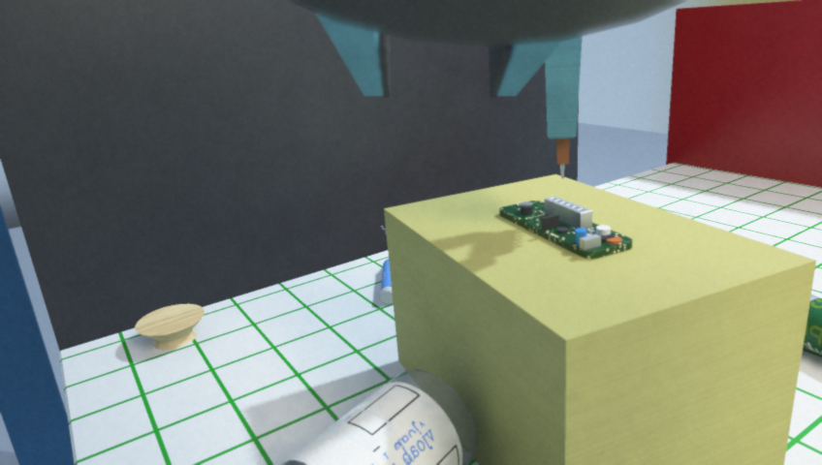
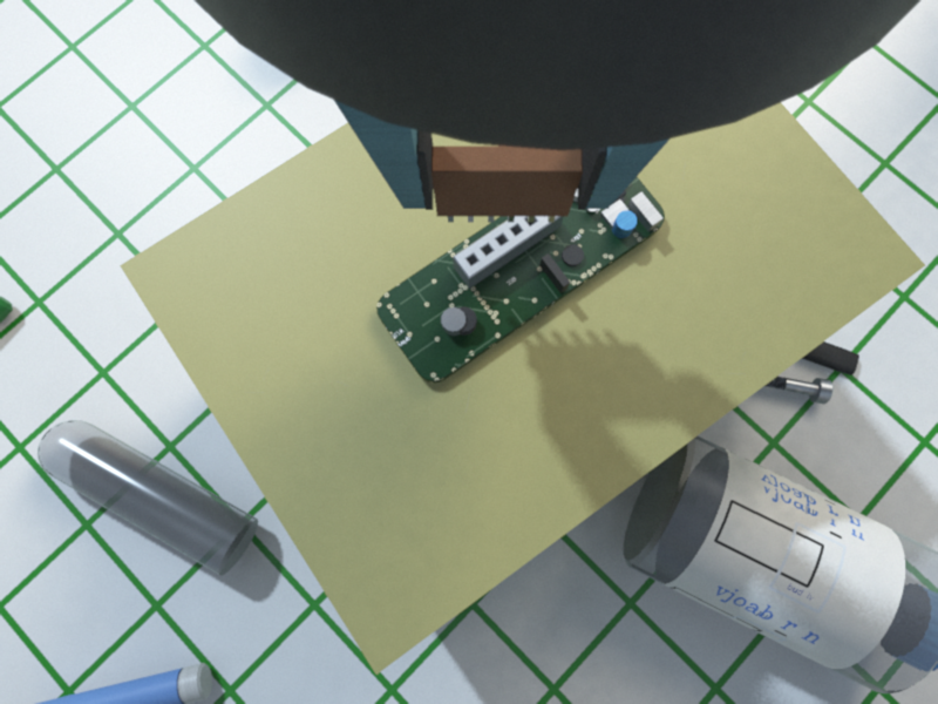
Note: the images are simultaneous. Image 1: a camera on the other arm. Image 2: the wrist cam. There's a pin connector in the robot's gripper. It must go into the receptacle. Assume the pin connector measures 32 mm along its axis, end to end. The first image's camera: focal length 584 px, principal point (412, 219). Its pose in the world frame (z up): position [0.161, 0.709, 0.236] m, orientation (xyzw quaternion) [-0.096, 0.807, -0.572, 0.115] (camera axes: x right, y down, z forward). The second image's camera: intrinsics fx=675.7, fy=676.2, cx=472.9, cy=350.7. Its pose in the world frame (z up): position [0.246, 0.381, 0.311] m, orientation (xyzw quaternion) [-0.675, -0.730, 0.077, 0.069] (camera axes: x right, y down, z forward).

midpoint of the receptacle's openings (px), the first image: (567, 204)
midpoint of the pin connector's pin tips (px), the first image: (562, 172)
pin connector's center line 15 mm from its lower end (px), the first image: (562, 146)
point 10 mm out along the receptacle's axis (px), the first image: (567, 187)
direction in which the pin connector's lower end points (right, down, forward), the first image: [0.07, 0.94, 0.32]
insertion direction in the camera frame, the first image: [0.08, 0.94, 0.32]
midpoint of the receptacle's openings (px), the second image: (509, 234)
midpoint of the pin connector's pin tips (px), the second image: (500, 219)
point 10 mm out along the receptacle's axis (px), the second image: (510, 220)
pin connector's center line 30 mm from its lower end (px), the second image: (506, 162)
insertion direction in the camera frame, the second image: [0.00, 0.21, 0.98]
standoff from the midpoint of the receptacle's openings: 17.7 mm
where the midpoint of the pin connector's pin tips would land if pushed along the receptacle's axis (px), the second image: (498, 244)
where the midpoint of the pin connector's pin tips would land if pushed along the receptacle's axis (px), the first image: (561, 202)
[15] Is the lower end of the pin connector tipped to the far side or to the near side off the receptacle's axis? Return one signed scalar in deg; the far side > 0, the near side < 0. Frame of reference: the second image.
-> 0
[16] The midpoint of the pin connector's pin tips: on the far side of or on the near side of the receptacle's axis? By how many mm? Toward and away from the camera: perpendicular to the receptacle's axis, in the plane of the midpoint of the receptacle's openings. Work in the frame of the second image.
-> near side, 3.2 mm
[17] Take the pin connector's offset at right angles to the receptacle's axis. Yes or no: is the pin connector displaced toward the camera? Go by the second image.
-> Yes
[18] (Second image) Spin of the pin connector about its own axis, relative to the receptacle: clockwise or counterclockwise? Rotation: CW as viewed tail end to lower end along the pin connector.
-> clockwise
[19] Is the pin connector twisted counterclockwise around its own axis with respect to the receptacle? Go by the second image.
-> no
